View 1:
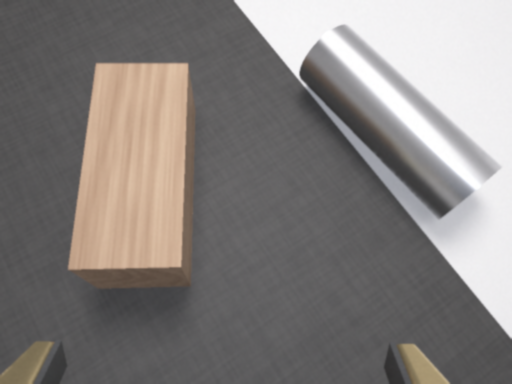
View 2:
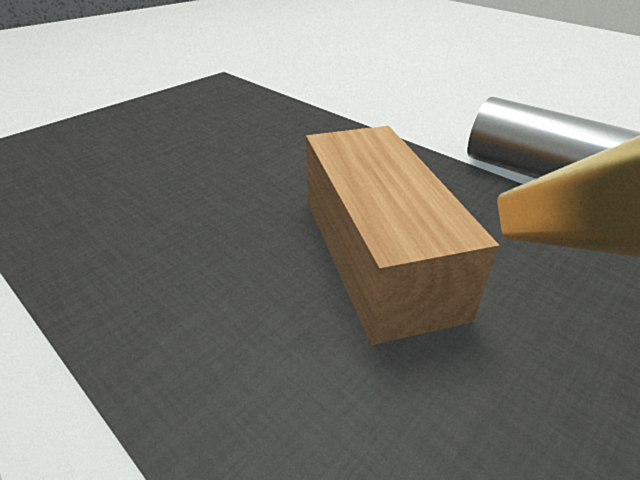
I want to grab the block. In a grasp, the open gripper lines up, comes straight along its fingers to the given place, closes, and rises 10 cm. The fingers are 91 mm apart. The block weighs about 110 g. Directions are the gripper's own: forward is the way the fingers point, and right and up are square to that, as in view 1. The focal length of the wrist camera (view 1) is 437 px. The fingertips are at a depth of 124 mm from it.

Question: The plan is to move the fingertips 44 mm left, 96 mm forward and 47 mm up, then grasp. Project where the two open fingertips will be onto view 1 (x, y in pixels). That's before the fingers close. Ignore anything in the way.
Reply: [24, 94] and [239, 100]

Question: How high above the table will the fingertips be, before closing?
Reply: 56 mm

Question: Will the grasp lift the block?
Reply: No.

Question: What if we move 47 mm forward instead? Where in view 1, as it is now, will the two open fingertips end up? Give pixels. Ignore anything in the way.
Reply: [110, 255] and [351, 258]

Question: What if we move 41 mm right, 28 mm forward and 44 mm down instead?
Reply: [218, 378] and [450, 379]
